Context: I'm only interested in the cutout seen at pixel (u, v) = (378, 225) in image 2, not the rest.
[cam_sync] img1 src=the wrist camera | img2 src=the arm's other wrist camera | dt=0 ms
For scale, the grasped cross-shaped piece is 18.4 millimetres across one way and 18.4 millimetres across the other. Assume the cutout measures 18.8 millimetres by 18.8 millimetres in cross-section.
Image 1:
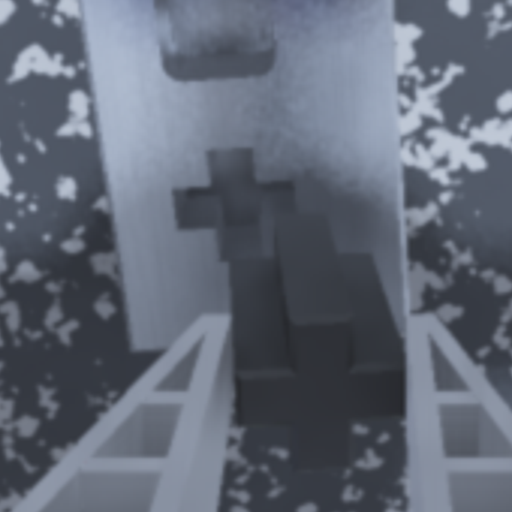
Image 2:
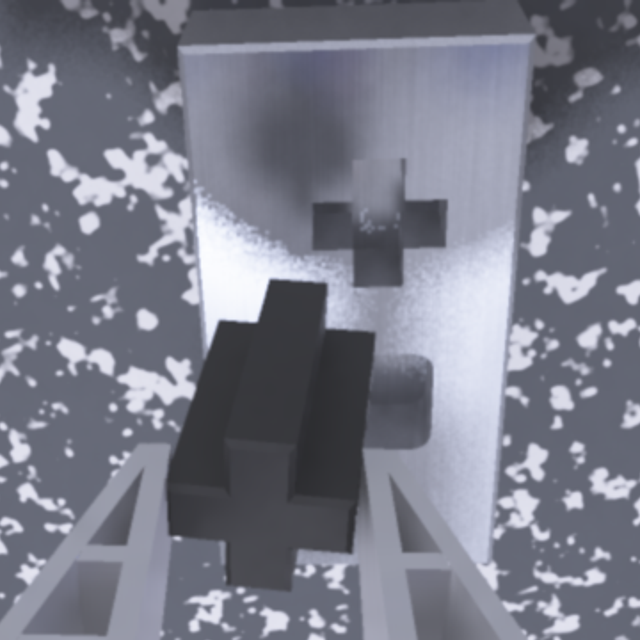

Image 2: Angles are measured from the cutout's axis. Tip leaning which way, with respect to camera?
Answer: Toward the camera.
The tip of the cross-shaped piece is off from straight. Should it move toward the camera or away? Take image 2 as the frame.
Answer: away
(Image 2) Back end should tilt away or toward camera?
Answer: toward
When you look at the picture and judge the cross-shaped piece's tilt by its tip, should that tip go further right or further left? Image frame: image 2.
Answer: The tip should go further left.
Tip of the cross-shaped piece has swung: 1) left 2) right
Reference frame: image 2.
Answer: 2
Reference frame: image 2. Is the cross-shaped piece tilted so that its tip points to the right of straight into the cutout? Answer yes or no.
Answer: yes
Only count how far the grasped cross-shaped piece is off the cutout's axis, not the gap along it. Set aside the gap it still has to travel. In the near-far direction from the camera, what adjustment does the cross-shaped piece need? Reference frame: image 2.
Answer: Move it nearer the camera.
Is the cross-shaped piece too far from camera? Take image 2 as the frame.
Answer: Yes
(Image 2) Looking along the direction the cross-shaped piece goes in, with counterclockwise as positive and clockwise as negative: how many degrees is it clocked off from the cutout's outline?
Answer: -4°
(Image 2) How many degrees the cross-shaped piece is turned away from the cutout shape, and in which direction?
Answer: 4° clockwise
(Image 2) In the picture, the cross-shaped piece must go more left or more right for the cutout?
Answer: More right
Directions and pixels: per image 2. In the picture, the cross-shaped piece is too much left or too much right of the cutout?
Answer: Too much left
